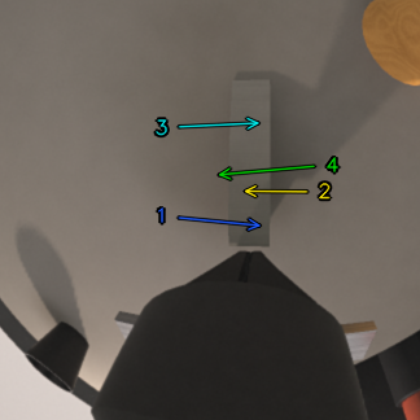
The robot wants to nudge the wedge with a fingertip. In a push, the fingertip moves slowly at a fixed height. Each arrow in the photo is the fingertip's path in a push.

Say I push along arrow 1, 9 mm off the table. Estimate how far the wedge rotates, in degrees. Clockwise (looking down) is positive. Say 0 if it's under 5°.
-35
